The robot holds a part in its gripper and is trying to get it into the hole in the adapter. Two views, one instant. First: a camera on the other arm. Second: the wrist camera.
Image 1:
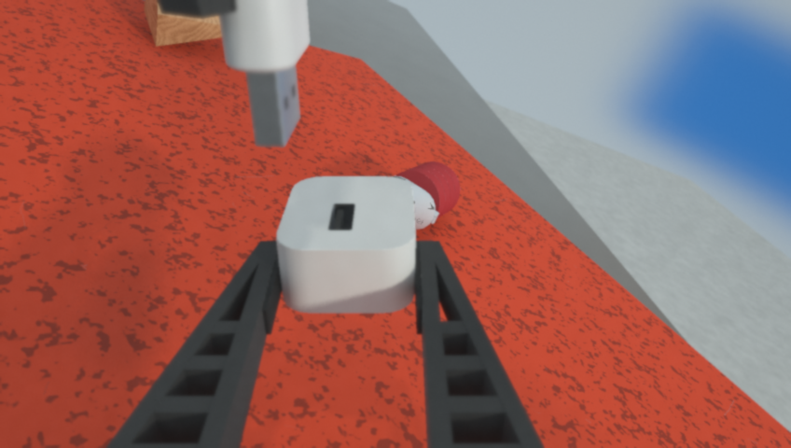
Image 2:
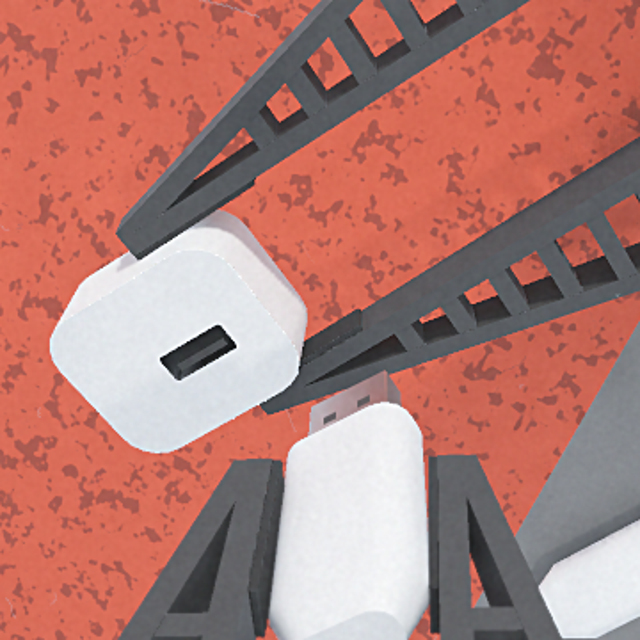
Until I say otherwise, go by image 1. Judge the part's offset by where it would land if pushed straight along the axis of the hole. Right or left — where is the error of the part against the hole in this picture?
Left

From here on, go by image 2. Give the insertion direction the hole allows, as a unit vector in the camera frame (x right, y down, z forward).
[-0.01, -0.56, 0.83]

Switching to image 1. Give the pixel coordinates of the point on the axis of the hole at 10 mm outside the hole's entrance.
(340, 175)

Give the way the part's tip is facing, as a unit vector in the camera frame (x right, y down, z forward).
[0.00, 0.85, 0.52]

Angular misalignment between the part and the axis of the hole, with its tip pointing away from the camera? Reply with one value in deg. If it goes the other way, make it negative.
3

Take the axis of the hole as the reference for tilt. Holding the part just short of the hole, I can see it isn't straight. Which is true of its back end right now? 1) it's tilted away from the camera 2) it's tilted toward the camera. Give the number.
2

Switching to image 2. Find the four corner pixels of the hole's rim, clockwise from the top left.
(157, 358), (218, 322), (238, 346), (177, 381)

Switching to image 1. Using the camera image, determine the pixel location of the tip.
(279, 131)

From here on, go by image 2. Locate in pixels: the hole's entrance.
(198, 352)

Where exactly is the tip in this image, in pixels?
(355, 400)

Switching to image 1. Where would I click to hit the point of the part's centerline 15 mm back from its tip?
(268, 34)

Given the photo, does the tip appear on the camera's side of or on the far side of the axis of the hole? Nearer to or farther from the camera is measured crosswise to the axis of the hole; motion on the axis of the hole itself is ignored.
Camera's side

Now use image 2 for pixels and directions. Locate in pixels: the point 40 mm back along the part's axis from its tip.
(350, 590)

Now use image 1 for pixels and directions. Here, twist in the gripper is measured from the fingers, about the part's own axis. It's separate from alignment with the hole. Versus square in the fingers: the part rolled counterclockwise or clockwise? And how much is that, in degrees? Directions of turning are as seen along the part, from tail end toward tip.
Counterclockwise, 27 degrees

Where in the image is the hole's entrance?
(342, 216)

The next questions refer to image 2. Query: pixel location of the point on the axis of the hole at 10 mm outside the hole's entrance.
(187, 384)

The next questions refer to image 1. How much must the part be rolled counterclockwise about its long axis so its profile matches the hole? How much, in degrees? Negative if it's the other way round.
3

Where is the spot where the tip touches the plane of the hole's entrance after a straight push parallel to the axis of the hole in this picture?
(295, 292)

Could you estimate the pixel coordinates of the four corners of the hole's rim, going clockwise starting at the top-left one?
(333, 203), (355, 203), (352, 230), (327, 230)

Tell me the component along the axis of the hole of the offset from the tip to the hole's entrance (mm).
31 mm

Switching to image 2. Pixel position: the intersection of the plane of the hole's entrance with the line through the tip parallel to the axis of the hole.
(365, 298)
